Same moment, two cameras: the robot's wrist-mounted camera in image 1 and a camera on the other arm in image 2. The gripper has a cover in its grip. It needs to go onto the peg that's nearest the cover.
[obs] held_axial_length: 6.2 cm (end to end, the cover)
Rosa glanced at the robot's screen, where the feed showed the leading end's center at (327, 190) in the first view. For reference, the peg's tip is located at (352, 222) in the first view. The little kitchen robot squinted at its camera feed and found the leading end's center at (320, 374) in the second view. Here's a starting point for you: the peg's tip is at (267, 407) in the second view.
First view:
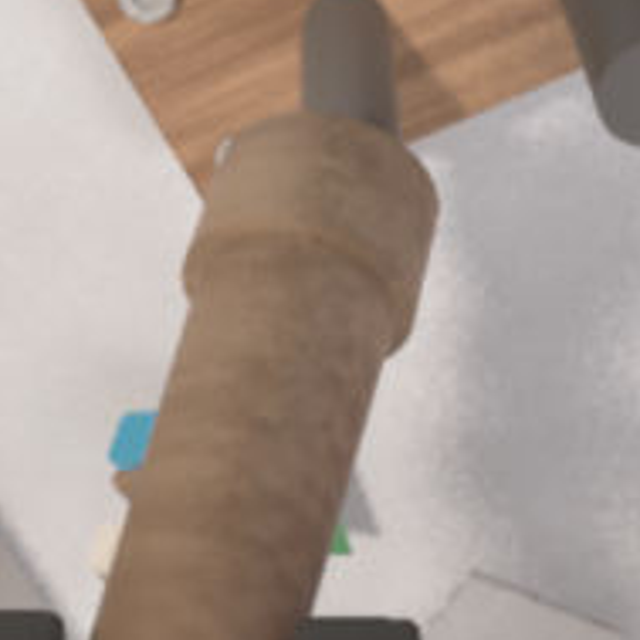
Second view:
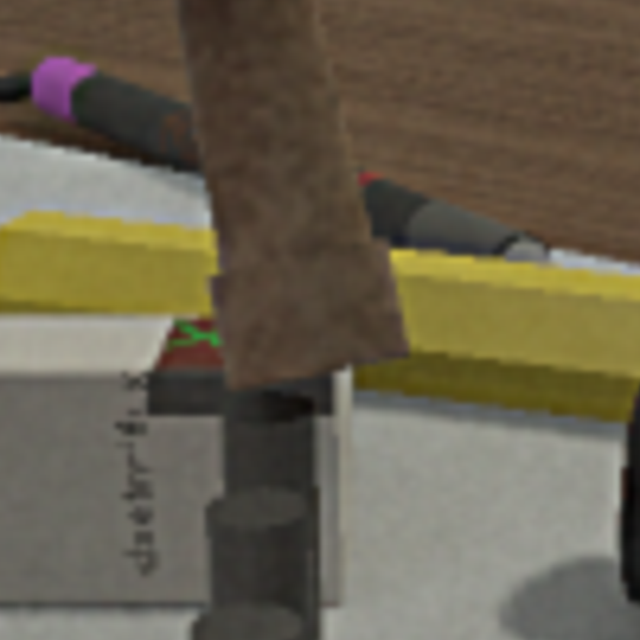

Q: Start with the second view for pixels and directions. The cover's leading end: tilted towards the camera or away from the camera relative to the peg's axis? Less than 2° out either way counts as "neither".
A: Towards

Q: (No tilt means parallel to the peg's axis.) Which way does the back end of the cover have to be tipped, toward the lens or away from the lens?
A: Toward the lens

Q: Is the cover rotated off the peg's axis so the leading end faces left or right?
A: Right

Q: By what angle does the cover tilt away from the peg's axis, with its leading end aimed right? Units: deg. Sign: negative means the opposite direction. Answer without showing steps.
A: +9
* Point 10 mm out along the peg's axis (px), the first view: (356, 308)
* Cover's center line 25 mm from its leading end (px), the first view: (225, 540)
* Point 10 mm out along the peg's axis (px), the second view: (262, 279)
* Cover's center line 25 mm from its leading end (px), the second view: (253, 45)
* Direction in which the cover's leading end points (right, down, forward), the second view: [0.20, 0.98, -0.02]
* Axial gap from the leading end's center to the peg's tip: 2.6 mm
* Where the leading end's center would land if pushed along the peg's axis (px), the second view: (321, 407)
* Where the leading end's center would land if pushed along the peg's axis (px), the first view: (327, 171)
